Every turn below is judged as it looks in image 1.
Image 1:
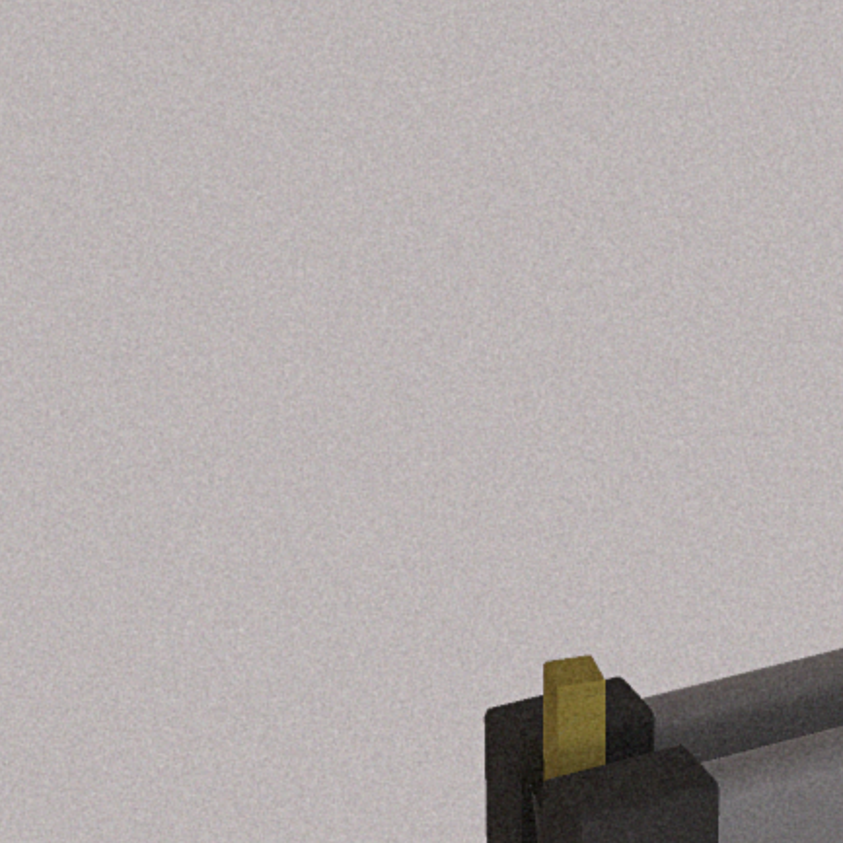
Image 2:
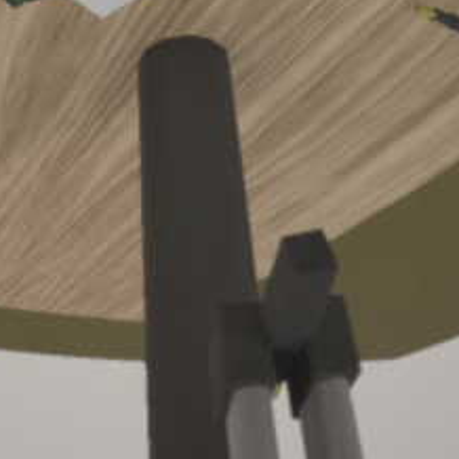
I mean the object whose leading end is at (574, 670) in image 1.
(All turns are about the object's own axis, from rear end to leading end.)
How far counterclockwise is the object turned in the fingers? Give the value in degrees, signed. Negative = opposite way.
-9

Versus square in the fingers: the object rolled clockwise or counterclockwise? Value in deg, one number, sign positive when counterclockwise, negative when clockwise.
-9
